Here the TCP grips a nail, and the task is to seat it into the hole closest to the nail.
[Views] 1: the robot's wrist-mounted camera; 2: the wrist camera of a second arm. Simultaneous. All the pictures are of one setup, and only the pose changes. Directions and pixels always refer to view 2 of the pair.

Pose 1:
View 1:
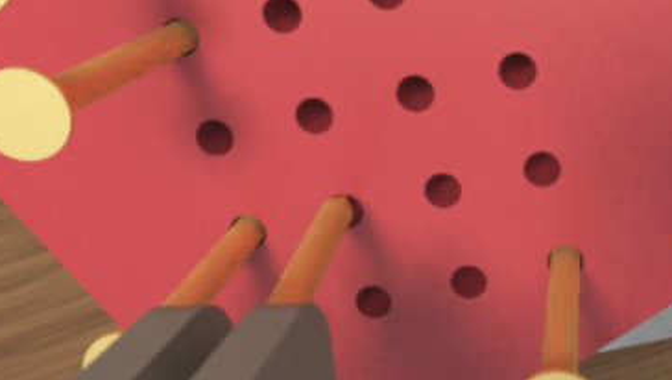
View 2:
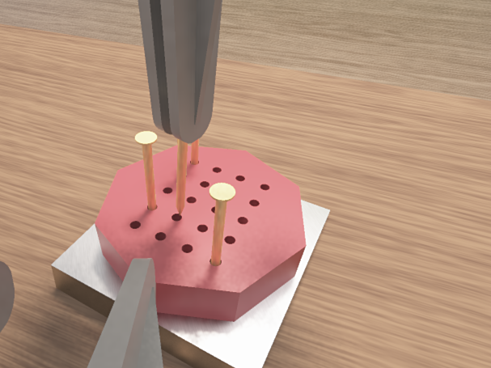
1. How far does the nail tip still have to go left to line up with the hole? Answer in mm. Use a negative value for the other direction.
+1.7
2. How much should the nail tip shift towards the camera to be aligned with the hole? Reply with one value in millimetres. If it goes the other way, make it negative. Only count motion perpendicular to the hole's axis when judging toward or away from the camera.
+1.5
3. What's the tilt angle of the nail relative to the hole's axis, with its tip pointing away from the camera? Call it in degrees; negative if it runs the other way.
+2
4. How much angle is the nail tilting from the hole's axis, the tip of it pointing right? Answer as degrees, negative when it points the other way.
-2
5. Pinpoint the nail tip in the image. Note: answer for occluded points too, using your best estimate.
(179, 214)
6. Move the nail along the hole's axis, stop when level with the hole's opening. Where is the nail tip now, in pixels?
(179, 215)

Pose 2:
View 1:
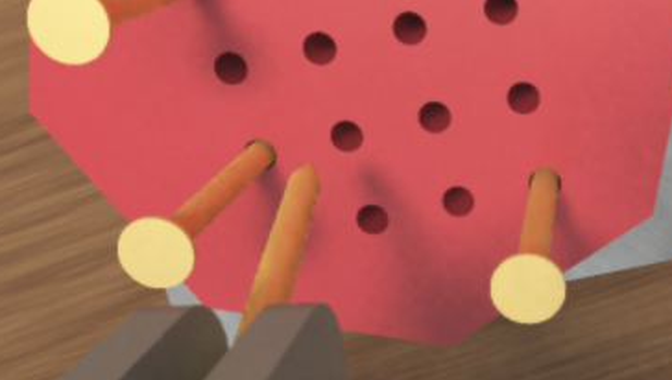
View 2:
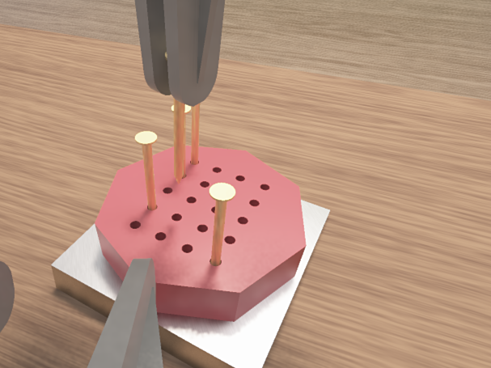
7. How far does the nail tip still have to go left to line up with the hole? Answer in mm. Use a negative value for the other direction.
+1.3
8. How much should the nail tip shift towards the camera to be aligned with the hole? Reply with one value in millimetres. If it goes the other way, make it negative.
+1.4
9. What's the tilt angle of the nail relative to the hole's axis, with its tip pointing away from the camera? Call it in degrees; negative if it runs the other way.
+10
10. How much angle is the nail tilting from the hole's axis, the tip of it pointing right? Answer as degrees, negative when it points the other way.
-1
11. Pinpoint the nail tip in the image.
(178, 183)
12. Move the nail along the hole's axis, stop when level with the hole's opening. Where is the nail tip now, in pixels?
(179, 215)

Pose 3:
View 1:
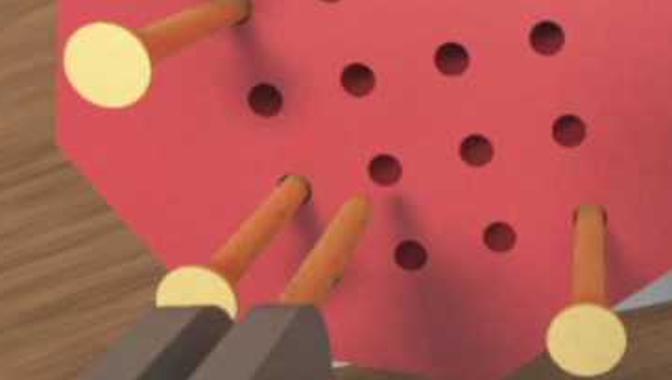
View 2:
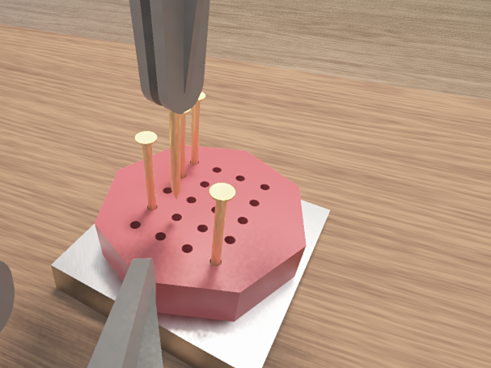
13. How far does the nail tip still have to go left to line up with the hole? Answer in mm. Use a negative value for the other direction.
0.0
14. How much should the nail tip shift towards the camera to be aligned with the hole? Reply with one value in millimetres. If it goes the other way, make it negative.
0.0
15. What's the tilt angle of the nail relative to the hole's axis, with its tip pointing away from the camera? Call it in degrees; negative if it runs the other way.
0
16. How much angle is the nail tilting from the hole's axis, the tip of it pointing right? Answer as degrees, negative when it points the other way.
0
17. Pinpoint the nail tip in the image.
(176, 198)
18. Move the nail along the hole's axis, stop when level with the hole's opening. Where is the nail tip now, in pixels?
(176, 217)

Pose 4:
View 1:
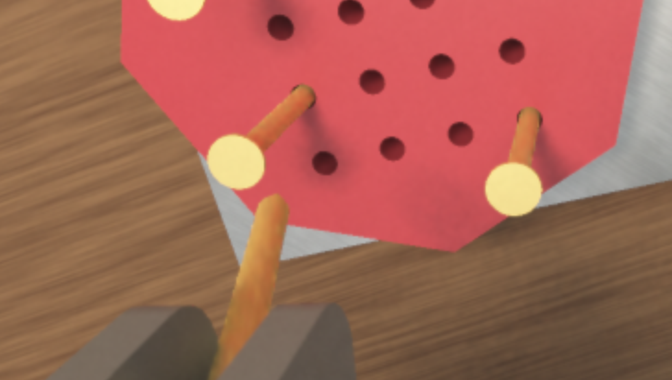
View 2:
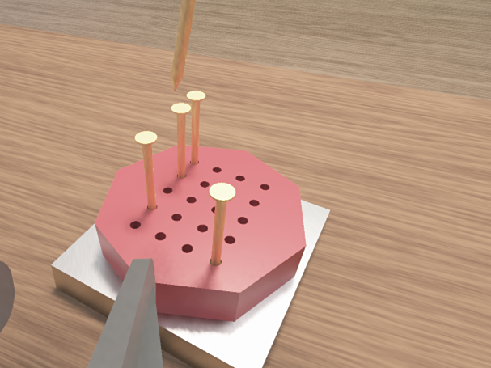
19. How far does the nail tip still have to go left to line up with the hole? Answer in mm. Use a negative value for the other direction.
+0.5
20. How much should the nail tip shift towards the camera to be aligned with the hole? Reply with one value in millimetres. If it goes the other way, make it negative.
+0.1
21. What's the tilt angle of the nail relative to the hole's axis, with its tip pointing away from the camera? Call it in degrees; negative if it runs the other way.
+8
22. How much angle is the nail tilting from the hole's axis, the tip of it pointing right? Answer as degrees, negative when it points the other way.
-9
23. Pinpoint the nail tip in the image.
(174, 90)
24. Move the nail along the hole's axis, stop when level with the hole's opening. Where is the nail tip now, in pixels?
(177, 217)

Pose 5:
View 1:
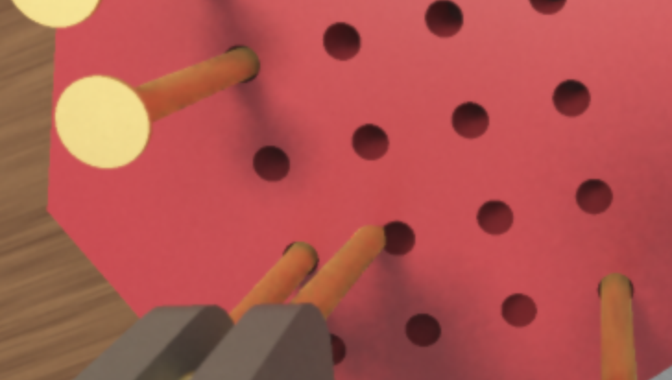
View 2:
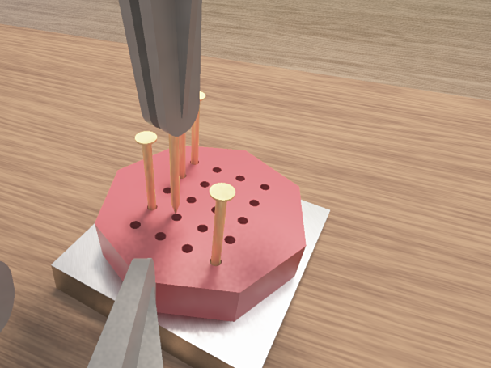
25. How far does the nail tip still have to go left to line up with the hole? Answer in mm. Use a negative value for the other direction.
-0.5
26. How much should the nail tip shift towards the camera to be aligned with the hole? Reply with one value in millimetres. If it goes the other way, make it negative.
+2.9
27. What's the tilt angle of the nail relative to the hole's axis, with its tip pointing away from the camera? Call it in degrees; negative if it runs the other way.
-2
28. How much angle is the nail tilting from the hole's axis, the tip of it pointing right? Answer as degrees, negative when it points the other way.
0
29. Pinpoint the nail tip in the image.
(175, 213)
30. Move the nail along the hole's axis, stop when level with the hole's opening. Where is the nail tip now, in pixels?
(175, 213)

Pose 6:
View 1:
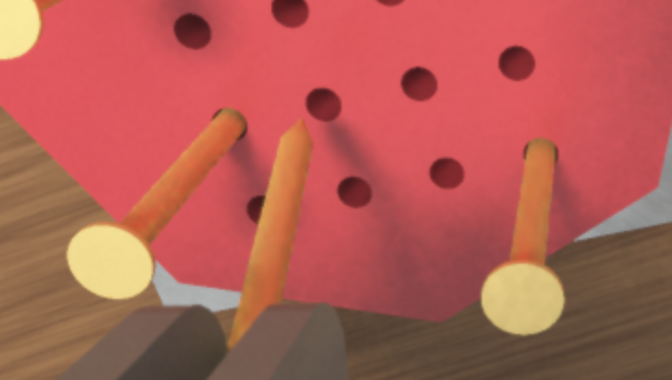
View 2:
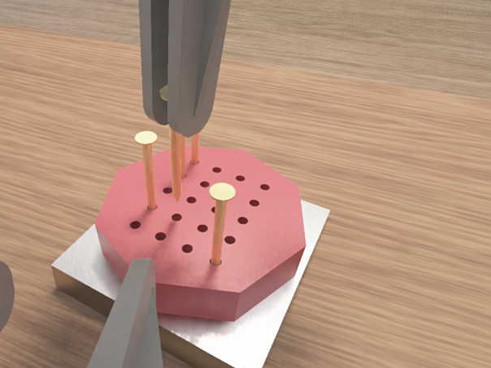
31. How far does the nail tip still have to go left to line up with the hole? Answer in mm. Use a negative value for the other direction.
+0.5
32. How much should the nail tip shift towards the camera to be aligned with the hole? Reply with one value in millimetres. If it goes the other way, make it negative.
+1.3
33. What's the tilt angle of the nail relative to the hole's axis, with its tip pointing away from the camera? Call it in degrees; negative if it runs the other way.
+11
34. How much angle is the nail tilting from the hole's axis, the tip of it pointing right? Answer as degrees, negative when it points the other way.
0
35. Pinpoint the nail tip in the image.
(177, 201)
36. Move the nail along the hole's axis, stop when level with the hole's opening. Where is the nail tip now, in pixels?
(177, 215)
